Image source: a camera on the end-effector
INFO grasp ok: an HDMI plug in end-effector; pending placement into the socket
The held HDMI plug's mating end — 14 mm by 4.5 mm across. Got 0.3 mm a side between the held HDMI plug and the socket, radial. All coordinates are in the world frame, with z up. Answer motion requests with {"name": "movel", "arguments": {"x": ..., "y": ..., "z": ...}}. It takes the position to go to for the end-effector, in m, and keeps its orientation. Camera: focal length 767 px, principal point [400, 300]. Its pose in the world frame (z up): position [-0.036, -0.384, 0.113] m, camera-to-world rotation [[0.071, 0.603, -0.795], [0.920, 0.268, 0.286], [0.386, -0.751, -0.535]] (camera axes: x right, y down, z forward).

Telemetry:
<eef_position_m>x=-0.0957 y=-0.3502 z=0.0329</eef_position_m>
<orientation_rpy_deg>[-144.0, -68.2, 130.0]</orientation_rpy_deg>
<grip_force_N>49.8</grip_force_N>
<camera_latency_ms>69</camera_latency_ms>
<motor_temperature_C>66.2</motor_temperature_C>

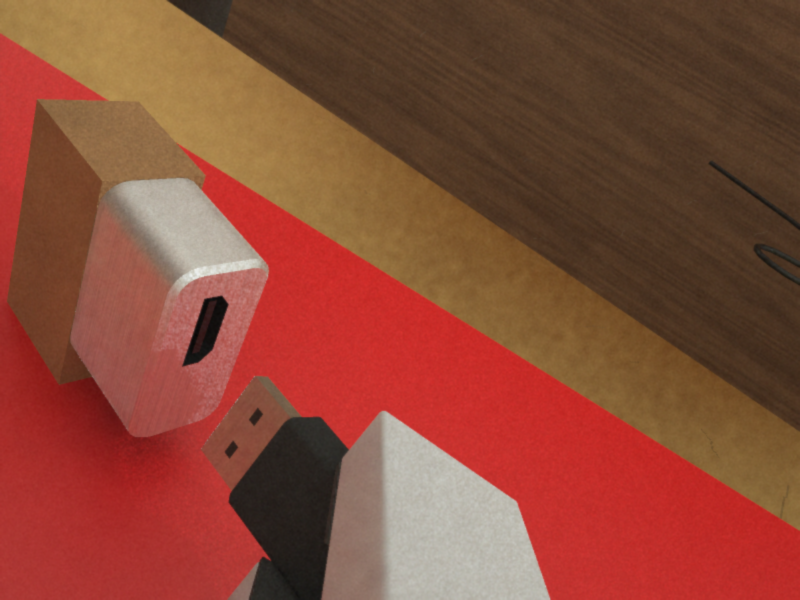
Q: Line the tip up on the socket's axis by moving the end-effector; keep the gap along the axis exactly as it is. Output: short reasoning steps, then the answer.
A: Now at x=-0.0957 y=-0.3502 z=0.0329
Move by x=-0.0035 y=0.0044 z=-0.0011
x: -0.0957 - 0.0035 = -0.0992
y: -0.3502 + 0.0044 = -0.3458
z: 0.0329 - 0.0011 = 0.0318
Answer: {"name": "movel", "arguments": {"x": -0.0992, "y": -0.3458, "z": 0.0318}}

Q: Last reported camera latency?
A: 69 ms
